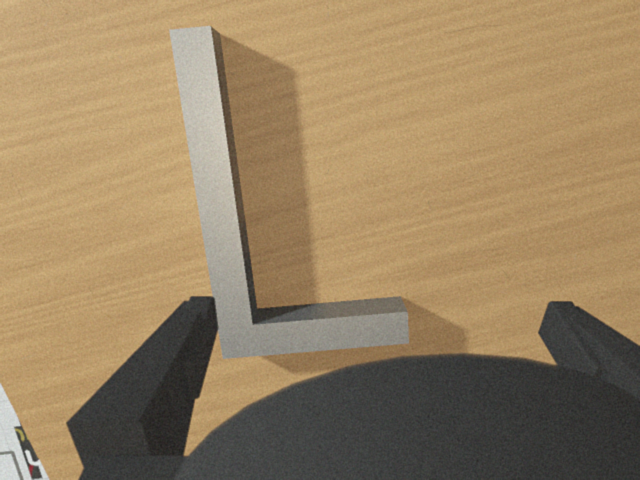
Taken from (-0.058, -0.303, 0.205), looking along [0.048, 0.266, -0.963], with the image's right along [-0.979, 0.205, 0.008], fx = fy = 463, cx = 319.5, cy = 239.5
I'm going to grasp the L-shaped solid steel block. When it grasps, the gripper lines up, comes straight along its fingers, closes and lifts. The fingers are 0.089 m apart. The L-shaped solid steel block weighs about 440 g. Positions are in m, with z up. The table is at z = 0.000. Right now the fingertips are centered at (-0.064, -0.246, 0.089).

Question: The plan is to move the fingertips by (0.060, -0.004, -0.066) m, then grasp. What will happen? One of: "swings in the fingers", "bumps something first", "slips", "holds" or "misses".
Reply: misses

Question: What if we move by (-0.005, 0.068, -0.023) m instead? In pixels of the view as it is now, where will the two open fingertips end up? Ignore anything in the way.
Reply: (293, 452) and (540, 454)

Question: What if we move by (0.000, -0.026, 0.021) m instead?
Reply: (165, 244) and (577, 250)
